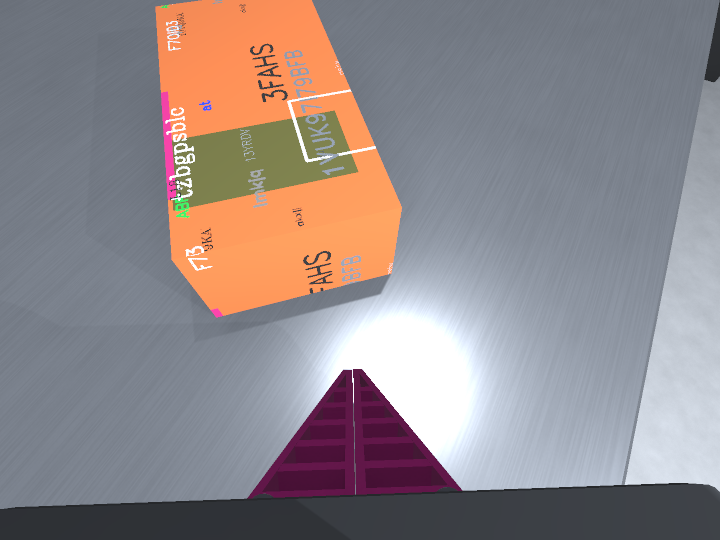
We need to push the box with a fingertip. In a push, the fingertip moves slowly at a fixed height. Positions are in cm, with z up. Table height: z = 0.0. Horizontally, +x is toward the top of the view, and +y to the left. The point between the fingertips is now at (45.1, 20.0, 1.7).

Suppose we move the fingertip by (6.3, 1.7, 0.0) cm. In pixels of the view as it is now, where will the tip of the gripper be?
(312, 234)

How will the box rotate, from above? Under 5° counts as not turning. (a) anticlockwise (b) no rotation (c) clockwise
b
